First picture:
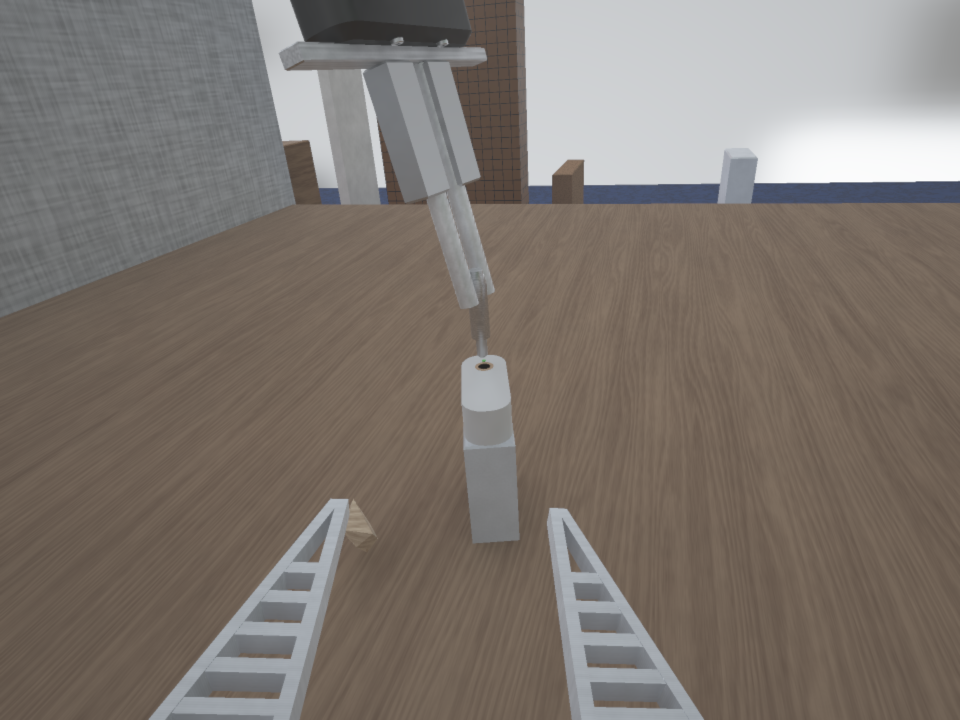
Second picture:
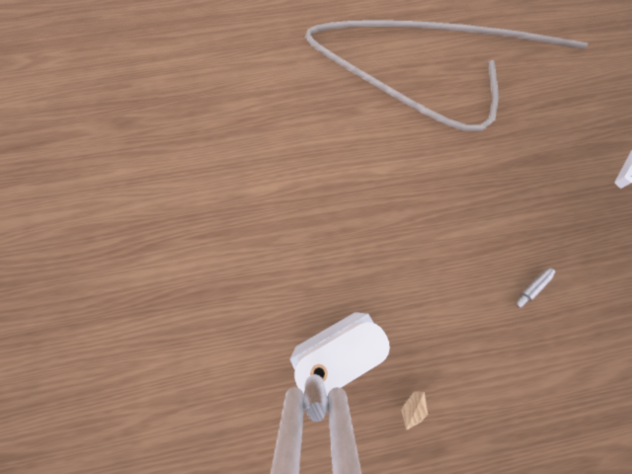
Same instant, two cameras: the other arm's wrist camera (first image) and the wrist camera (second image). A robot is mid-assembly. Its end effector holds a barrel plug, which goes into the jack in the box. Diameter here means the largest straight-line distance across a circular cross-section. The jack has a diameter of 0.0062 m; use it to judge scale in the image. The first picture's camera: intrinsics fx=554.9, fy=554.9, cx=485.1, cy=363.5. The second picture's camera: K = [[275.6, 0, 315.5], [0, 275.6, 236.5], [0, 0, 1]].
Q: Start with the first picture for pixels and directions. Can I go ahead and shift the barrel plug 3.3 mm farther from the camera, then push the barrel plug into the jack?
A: Not yet. That move goes the wrong way. Move the barrel plug 3.3 mm closer to the camera. Then push it straight in.
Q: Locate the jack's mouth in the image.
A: (484, 366)
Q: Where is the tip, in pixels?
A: (482, 355)
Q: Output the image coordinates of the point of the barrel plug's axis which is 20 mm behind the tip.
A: (479, 319)
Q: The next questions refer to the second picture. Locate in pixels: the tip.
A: (314, 379)
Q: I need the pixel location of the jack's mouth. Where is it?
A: (319, 373)
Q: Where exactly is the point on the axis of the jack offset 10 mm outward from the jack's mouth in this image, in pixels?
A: (319, 378)
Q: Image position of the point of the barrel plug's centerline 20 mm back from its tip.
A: (315, 391)
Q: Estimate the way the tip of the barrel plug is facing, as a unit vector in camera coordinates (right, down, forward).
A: [-0.03, 0.25, 0.97]
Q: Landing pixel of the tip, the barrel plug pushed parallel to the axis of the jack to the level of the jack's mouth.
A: (314, 377)
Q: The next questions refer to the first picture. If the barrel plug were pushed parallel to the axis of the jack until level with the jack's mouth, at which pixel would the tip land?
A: (483, 363)
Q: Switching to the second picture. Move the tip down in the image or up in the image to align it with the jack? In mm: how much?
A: 2.0 mm up
